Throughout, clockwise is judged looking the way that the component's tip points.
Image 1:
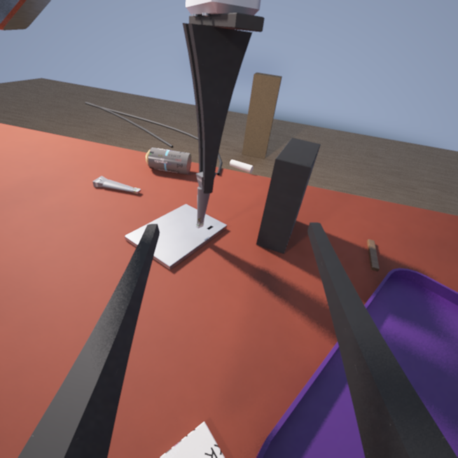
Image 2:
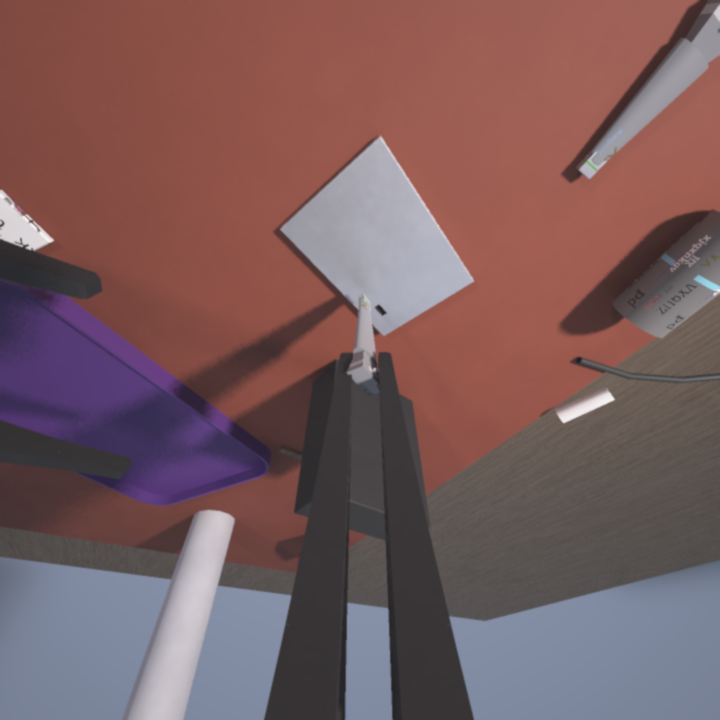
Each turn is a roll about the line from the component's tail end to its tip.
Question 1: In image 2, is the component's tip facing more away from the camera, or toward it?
away
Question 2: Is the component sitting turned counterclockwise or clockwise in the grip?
counterclockwise
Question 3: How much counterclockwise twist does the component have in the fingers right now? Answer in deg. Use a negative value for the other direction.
30
